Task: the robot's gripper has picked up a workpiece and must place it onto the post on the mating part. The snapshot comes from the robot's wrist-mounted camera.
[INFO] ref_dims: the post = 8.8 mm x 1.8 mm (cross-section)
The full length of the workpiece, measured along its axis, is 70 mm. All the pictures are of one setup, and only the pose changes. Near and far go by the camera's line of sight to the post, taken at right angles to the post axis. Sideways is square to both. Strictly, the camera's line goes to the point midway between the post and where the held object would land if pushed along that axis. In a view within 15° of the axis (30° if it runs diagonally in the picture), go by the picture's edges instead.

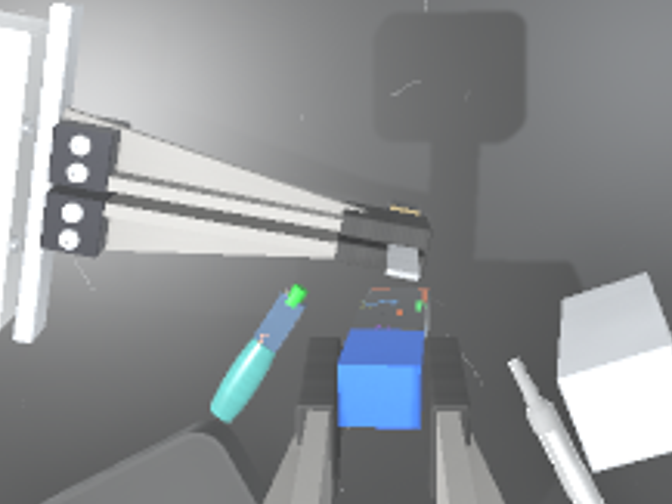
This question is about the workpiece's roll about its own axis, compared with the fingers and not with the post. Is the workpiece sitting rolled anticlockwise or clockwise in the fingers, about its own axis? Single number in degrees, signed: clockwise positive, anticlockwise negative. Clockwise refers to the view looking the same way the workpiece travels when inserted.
0

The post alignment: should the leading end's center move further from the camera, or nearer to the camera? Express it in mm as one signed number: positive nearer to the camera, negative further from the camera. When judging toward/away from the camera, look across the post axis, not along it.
1.2

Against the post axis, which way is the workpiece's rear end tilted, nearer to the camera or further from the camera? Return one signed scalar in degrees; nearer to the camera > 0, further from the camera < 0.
5

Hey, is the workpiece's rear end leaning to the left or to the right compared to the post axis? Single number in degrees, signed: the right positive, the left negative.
-2
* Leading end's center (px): (399, 302)
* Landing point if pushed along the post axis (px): (400, 279)

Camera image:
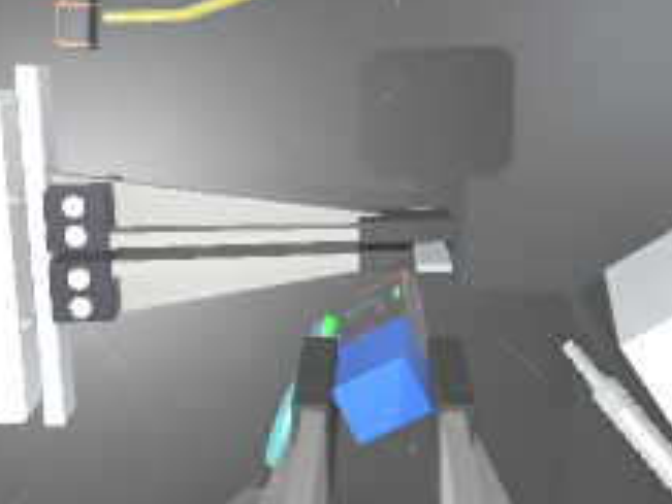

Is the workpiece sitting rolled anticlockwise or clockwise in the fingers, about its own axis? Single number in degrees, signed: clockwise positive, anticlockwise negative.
-27

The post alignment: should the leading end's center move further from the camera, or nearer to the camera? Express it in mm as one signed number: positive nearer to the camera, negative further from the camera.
3.7

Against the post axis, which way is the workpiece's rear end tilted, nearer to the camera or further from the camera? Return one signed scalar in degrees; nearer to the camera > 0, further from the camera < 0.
1

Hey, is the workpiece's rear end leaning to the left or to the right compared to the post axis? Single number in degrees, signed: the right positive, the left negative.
-1
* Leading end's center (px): (388, 293)
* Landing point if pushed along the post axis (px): (388, 289)

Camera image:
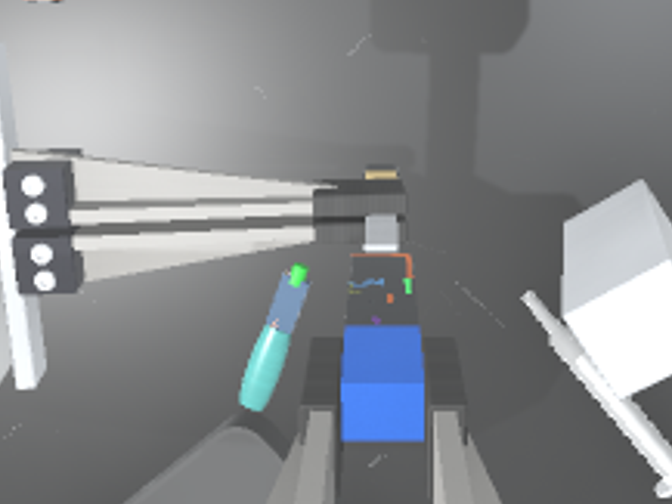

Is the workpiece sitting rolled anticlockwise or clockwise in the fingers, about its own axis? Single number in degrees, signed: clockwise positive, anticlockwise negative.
0

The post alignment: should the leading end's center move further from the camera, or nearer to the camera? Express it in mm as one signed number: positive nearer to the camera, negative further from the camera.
0.0

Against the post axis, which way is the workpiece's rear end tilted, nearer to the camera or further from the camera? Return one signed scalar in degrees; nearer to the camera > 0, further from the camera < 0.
0

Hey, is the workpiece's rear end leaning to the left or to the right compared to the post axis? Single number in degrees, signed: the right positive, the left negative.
0
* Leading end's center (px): (381, 267)
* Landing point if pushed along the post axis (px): (381, 248)

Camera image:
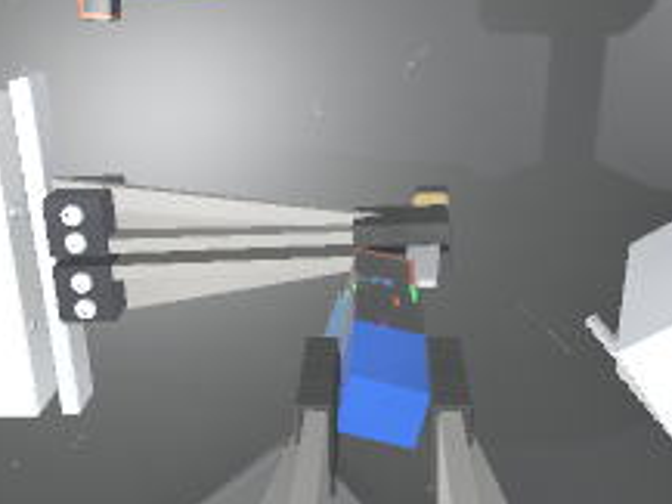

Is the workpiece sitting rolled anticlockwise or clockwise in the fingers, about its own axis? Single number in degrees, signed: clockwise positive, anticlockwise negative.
15

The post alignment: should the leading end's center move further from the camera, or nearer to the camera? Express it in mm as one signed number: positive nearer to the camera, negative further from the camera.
-3.7

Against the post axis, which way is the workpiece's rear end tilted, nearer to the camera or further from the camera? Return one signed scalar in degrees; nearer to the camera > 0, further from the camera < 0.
2

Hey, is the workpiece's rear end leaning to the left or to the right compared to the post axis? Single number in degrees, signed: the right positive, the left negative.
5
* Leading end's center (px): (381, 267)
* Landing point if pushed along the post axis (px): (382, 262)

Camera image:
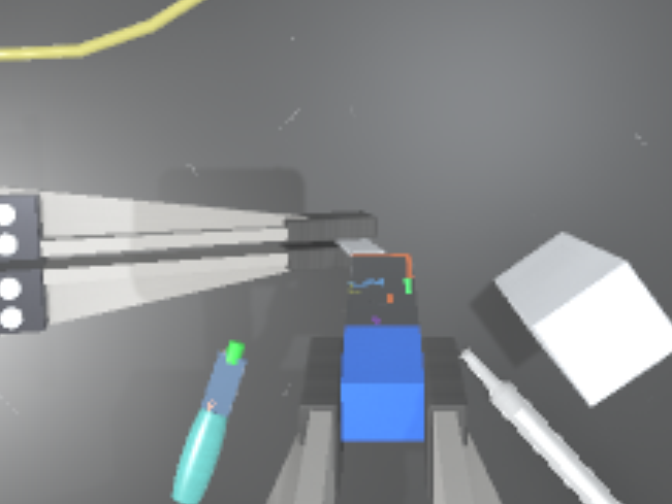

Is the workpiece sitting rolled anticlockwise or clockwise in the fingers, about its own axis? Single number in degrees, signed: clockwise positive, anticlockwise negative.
0

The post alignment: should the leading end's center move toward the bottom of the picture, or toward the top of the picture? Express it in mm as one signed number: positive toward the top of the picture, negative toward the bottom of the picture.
0.1

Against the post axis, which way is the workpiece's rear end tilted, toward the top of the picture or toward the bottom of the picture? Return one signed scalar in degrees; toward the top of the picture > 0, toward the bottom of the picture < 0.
-12

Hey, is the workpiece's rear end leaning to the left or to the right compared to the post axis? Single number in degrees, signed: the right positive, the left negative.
-10
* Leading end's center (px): (381, 267)
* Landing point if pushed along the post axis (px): (368, 255)

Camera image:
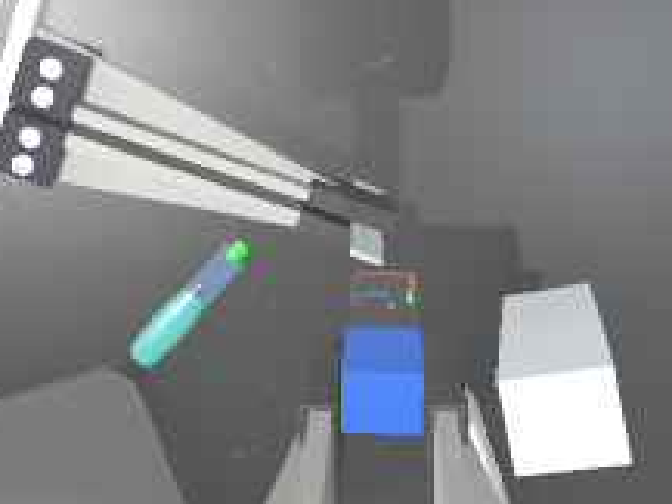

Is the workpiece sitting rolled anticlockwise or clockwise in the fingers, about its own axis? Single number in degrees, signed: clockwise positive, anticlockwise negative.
0

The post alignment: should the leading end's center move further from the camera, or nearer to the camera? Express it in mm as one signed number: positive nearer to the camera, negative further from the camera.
2.8

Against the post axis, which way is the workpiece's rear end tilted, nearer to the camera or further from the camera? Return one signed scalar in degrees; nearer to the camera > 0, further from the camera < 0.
4

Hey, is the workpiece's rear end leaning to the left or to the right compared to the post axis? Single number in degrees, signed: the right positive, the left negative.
-1
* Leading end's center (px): (385, 287)
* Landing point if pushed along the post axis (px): (384, 268)

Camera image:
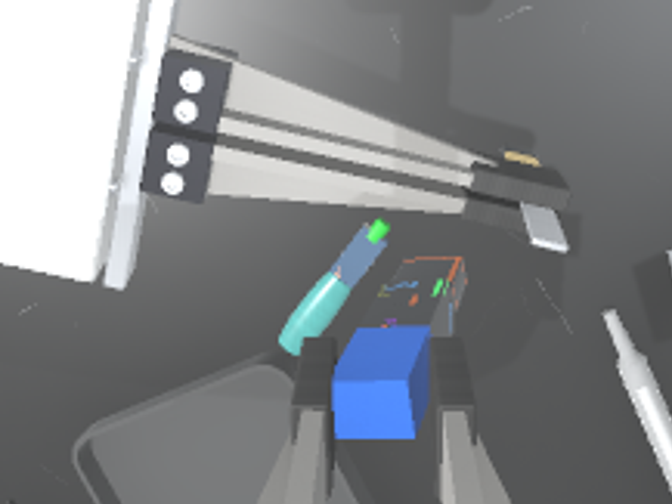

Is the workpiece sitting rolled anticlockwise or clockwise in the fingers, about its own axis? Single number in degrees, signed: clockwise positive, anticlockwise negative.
-7

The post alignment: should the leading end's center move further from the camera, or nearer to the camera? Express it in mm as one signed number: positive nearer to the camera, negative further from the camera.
0.1

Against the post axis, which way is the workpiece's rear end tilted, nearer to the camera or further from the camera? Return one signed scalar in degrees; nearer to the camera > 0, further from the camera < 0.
5

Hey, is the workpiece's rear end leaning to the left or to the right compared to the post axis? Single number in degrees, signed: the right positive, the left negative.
-9
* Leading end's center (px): (435, 271)
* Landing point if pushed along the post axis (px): (435, 265)

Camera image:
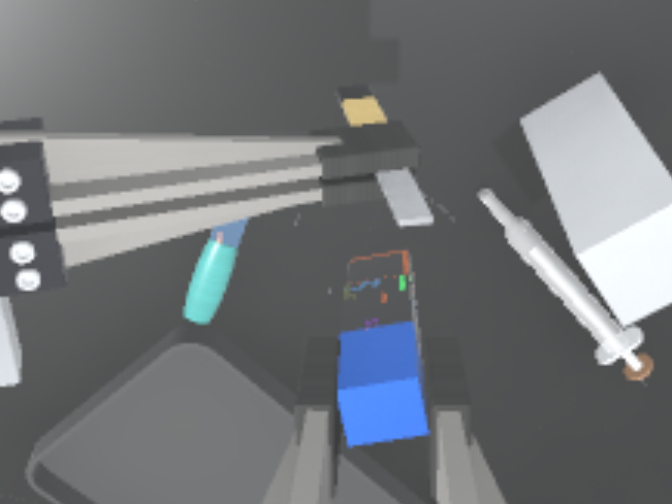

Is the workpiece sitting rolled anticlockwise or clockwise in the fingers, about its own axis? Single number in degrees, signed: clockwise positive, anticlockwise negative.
-10

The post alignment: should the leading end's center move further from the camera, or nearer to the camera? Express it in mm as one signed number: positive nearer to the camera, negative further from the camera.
6.4

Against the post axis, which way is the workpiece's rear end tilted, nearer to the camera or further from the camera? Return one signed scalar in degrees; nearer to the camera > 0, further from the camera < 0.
17

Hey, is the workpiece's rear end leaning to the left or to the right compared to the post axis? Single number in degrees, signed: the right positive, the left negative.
-7
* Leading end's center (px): (381, 267)
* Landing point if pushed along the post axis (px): (379, 262)
